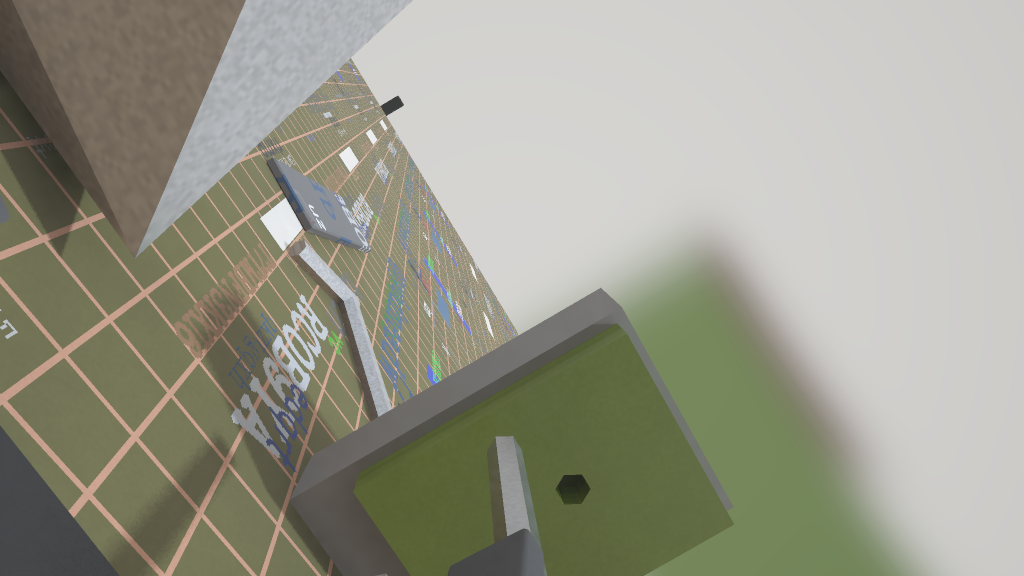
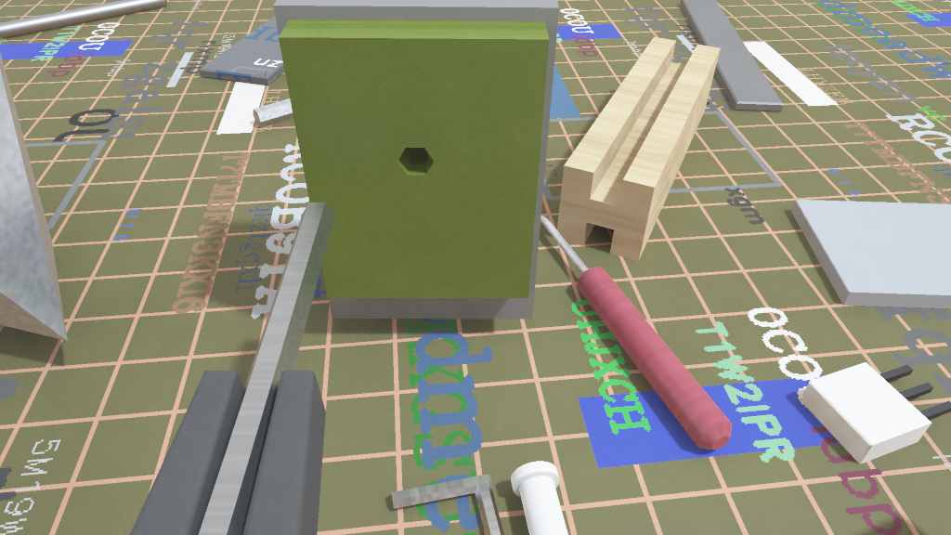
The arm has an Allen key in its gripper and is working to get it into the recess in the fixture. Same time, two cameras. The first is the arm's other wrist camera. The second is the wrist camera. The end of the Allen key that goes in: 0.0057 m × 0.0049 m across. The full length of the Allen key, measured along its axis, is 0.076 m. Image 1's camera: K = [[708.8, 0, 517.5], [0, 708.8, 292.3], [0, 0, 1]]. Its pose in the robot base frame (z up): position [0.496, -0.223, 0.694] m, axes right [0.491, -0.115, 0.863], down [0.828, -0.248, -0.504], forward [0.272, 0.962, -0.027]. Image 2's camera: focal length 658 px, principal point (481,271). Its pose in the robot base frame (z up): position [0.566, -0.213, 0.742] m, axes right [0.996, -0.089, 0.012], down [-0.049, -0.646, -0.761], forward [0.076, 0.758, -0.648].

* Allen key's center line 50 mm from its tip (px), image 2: (242,467)
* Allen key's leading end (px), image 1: (504,449)
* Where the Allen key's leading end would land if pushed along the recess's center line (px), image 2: (327,186)
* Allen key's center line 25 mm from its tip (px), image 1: (515,528)
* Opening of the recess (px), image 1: (572,489)
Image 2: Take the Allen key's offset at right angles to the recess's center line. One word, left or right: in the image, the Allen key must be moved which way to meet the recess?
right
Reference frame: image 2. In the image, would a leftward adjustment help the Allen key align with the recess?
No
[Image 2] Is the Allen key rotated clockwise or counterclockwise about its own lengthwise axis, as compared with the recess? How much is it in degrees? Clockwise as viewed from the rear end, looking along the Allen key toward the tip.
0°
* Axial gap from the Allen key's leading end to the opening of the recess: 8 mm
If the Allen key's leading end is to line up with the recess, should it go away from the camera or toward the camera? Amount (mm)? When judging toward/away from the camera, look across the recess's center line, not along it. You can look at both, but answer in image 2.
Toward, 9 mm
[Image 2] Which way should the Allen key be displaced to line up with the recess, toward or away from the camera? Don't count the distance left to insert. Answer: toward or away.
toward
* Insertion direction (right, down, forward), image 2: [-0.01, -0.65, 0.76]
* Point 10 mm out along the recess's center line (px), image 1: (581,517)
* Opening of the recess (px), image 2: (415,161)
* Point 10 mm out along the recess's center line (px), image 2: (411,193)
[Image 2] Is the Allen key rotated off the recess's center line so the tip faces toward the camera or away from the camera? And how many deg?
0°
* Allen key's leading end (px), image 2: (319,213)
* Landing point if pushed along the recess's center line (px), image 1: (501,430)
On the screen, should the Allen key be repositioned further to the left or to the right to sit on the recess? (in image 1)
It should be repositioned further to the right.
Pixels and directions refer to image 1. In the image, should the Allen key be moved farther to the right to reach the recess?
Yes
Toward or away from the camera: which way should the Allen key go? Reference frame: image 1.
Away from the camera
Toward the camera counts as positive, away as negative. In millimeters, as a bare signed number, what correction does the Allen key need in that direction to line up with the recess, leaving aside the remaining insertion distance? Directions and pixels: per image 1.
-14
